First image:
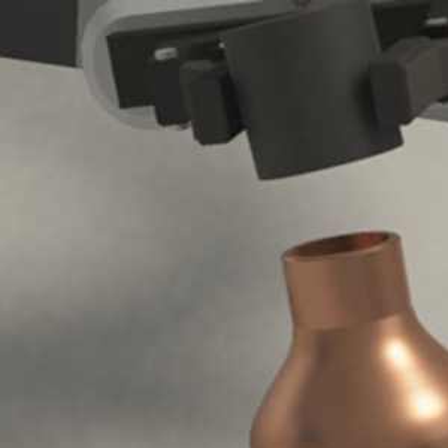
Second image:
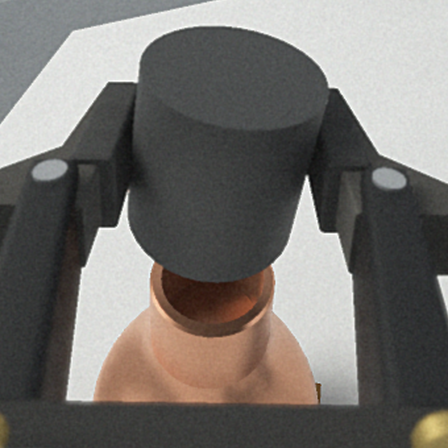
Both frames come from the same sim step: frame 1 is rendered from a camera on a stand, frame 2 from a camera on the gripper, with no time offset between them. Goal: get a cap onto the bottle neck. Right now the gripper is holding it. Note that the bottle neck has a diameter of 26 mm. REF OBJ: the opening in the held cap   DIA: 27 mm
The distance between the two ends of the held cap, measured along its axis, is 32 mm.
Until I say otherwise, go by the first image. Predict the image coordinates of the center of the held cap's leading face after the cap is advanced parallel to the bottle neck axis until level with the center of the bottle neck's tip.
(345, 243)
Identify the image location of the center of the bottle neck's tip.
(340, 244)
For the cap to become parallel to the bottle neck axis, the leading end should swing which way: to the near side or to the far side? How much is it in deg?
far side, 4°
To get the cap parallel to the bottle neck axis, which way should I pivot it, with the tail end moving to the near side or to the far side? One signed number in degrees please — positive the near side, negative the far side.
+4
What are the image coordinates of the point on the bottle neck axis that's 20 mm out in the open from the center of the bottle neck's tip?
(324, 152)
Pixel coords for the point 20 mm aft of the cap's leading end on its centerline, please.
(308, 69)
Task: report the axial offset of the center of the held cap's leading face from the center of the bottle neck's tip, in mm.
17.8 mm
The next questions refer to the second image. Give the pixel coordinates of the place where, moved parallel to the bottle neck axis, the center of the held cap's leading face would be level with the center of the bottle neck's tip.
(207, 275)
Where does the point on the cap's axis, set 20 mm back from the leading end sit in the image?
(225, 125)
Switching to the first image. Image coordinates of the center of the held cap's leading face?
(331, 162)
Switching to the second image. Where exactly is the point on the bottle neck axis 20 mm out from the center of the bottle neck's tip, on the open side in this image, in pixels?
(216, 199)
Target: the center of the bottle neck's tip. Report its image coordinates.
(212, 274)
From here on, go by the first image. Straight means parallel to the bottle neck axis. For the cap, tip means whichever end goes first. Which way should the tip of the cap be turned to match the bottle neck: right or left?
Left
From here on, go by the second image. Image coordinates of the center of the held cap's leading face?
(210, 208)
